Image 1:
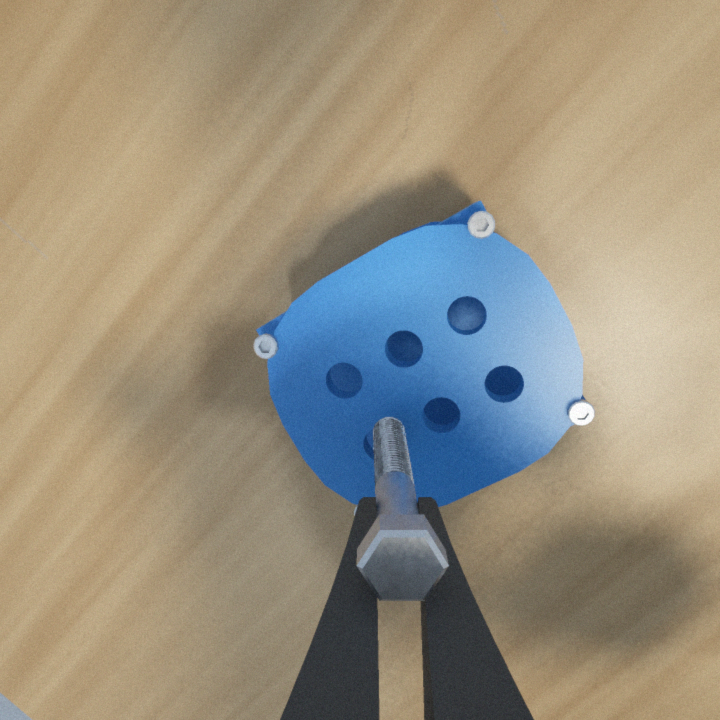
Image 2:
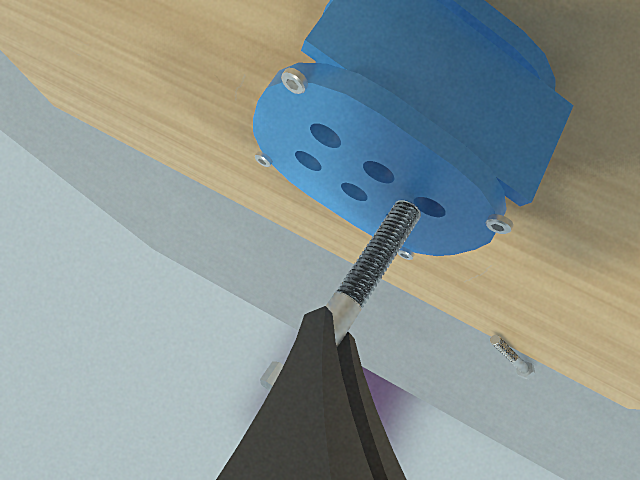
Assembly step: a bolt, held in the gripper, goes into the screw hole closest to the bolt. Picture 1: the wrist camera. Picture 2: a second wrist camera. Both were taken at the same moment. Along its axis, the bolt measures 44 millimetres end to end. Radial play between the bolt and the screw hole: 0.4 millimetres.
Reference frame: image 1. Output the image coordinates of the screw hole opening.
(381, 444)
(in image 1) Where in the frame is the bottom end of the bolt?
(388, 431)
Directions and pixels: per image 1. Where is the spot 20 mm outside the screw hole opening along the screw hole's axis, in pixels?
(367, 490)
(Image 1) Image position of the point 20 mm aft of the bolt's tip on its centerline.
(393, 478)
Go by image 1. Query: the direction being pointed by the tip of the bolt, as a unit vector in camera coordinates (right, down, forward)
[0.01, -0.25, 0.97]
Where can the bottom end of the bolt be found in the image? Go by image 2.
(408, 209)
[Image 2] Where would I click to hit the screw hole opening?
(429, 207)
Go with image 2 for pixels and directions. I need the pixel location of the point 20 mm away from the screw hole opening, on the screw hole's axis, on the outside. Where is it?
(385, 292)
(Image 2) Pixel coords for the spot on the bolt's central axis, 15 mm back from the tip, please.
(371, 265)
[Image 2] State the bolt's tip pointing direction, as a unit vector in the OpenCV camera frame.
[0.55, -0.75, 0.38]
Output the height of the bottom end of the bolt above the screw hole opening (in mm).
1.8
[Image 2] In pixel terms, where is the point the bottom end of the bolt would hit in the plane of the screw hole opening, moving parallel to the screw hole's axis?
(412, 201)
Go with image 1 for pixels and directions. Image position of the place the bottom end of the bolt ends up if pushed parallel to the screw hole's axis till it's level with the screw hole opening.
(389, 428)
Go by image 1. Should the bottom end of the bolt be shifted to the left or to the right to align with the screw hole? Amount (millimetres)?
0.6 mm left
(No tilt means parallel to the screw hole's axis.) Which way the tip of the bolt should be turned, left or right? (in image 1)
It should be turned to the right.
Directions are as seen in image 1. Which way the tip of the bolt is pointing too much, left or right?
It points too much to the left.
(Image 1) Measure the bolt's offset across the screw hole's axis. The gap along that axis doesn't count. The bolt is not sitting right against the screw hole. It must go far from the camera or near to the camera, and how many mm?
Far from the camera, by 3.7 mm.
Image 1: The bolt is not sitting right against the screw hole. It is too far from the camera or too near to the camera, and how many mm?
Too near to the camera, by 3.7 mm.
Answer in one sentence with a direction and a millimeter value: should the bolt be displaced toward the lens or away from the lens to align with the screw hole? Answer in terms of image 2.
It should be displaced 1.1 mm toward the lens.
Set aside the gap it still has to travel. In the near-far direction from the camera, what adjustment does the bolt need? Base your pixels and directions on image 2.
Move it nearer the camera.
